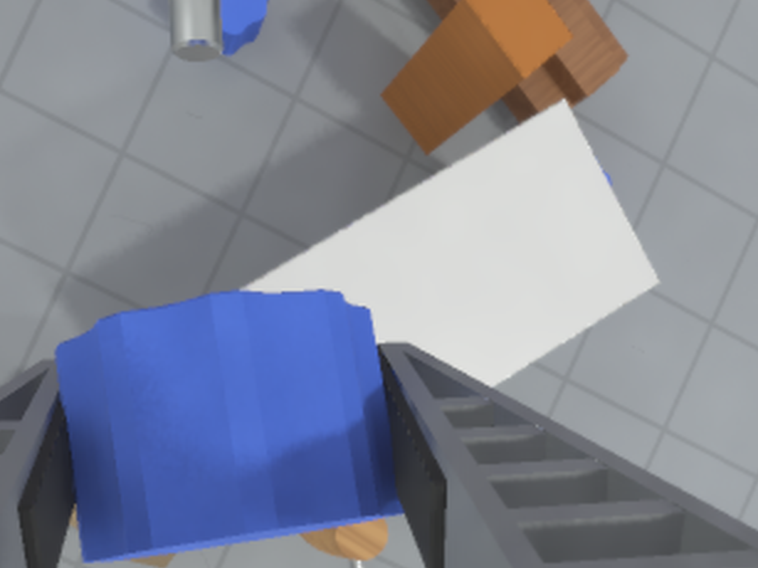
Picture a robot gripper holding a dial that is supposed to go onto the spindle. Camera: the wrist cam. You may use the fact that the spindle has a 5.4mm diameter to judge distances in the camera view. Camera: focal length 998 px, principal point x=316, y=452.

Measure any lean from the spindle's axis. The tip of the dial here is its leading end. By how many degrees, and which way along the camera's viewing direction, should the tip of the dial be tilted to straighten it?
7° toward the camera
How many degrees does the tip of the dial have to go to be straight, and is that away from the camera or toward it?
7°, toward the camera
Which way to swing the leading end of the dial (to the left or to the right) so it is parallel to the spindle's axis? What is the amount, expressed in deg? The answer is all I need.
right, 5°
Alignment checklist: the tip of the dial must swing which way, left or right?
right
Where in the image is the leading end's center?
x=215, y=334
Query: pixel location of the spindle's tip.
x=197, y=53
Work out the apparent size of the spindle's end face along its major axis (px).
52 px
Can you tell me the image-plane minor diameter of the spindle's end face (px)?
20 px
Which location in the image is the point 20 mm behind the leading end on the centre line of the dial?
x=244, y=526
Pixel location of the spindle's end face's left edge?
x=171, y=54
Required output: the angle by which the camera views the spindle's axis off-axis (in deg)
69°
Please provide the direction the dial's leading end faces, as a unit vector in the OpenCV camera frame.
[-0.16, -0.98, 0.10]
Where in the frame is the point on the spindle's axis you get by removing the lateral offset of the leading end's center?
x=213, y=335
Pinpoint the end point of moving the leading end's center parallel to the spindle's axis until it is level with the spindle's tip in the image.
x=199, y=48
